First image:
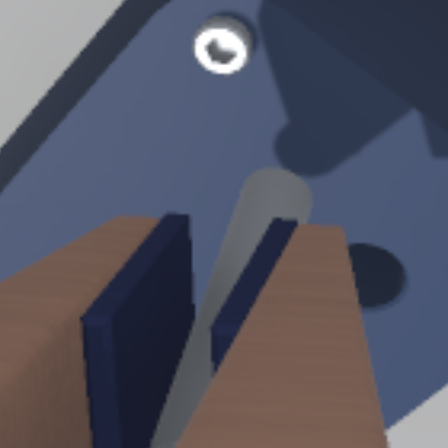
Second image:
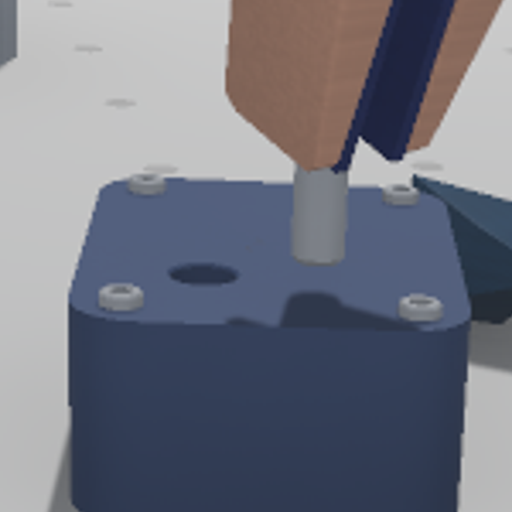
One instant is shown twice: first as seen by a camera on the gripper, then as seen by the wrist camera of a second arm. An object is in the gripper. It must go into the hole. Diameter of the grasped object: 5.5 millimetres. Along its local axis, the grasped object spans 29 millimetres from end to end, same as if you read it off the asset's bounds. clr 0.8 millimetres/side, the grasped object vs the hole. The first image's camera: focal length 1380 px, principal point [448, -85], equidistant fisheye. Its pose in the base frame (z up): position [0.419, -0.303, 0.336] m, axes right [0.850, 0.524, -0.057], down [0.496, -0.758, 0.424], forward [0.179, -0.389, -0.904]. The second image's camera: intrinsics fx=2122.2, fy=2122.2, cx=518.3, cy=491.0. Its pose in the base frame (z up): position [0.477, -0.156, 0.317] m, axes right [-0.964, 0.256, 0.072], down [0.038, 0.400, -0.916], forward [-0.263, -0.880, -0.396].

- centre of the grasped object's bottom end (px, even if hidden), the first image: [279, 190]
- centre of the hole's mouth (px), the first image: [363, 278]
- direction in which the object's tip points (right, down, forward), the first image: [0.11, -0.46, 0.88]
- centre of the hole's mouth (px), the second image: [203, 273]
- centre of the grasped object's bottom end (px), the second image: [317, 261]
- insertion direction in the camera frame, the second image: [-0.07, 0.92, 0.40]
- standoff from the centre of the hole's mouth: 0.003 m
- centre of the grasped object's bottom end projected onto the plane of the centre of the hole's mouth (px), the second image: [316, 292]
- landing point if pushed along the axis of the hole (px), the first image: [286, 165]
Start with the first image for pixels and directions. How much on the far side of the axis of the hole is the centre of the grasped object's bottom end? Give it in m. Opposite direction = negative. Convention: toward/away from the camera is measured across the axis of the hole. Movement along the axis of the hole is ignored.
-0.010
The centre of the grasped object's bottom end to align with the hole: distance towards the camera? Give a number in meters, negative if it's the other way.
-0.010
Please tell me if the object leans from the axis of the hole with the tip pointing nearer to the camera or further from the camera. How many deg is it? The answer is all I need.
3.3° nearer
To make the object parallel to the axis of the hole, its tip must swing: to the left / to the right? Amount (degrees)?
2.3° left
